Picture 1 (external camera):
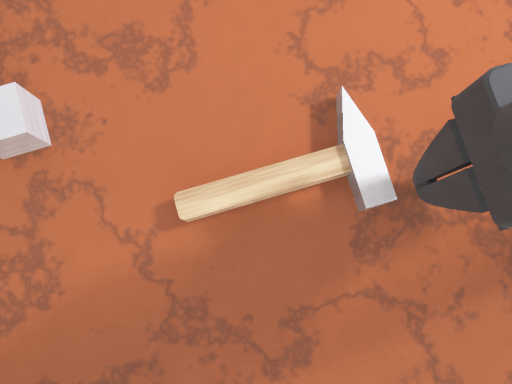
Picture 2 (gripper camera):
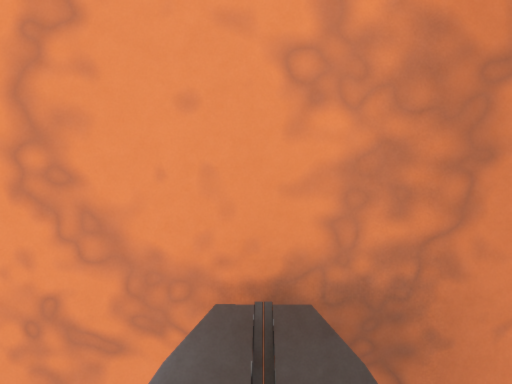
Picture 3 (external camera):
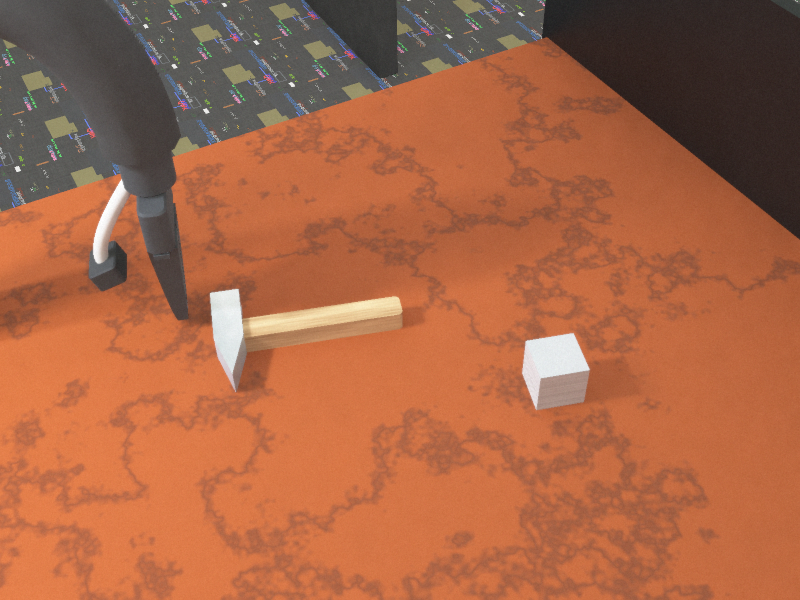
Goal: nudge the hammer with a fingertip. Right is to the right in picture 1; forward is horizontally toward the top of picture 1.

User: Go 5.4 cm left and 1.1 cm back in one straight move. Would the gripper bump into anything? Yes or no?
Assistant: Yes
